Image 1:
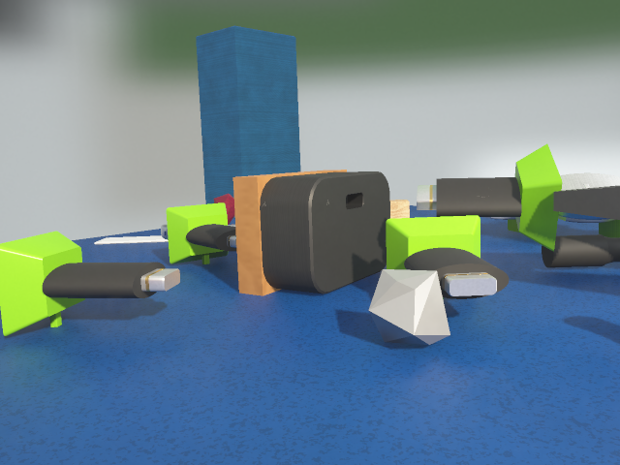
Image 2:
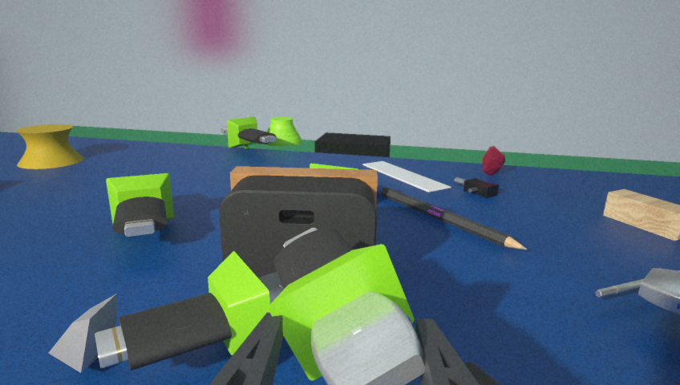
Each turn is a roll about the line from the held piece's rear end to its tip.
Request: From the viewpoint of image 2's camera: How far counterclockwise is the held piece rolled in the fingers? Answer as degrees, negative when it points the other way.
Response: 23

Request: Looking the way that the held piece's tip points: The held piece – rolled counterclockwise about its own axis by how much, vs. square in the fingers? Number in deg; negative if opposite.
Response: 23

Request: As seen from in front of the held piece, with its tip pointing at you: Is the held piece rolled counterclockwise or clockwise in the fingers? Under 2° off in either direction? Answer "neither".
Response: Clockwise

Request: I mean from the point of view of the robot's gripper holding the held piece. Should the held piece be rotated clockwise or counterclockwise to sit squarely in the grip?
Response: Clockwise
